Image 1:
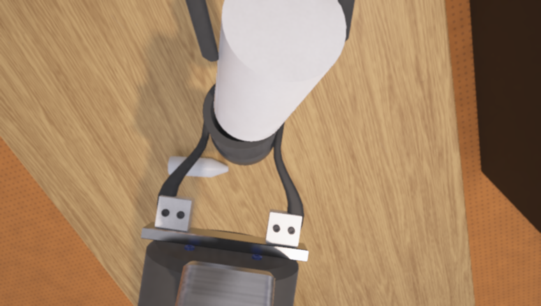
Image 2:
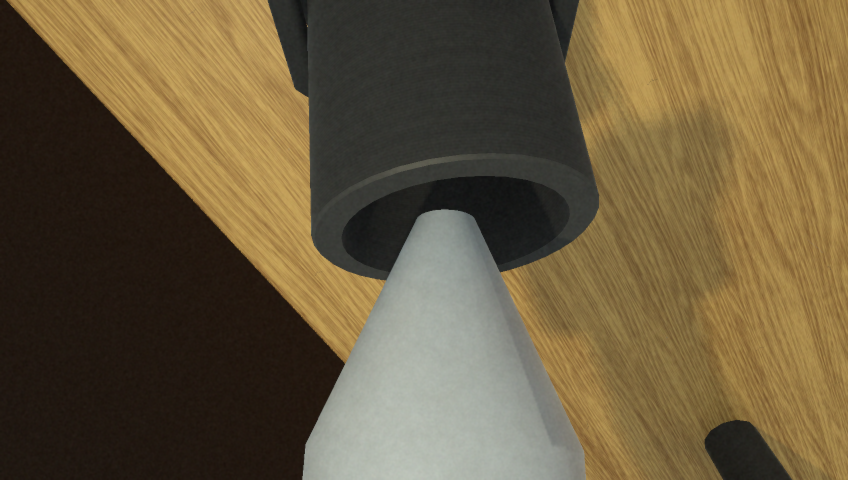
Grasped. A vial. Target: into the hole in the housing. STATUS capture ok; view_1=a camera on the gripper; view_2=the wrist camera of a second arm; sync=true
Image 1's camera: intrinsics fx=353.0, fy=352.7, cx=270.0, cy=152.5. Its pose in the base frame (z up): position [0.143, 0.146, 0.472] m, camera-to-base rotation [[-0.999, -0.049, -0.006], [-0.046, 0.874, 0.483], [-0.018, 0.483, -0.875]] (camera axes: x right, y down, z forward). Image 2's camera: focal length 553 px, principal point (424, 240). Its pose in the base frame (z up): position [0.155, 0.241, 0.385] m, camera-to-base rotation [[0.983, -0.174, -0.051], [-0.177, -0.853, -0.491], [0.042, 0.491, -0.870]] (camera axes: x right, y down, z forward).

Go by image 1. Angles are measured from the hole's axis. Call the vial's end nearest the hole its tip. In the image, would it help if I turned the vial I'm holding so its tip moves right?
Yes
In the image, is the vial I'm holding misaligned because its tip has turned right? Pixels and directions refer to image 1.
No
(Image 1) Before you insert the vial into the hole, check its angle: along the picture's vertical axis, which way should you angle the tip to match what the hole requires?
Up
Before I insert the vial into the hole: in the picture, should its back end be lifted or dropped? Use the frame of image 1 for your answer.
Dropped
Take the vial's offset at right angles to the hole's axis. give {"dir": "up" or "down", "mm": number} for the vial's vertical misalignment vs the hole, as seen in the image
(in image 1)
{"dir": "down", "mm": 6}
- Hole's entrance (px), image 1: (242, 110)
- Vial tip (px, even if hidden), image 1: (243, 122)
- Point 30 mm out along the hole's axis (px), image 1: (240, 90)
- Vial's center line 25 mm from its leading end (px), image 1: (250, 105)
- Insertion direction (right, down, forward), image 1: [-0.05, 0.13, 0.99]
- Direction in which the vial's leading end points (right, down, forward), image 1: [-0.18, 0.17, 0.97]
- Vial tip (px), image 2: (445, 221)
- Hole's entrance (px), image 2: (455, 234)
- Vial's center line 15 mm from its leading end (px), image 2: (444, 351)
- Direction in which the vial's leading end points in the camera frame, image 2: [0.02, -0.94, 0.35]
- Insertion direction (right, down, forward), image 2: [-0.10, -0.91, 0.40]
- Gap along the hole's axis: 1 mm
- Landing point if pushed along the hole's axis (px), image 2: (445, 216)
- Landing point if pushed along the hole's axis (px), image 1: (243, 122)
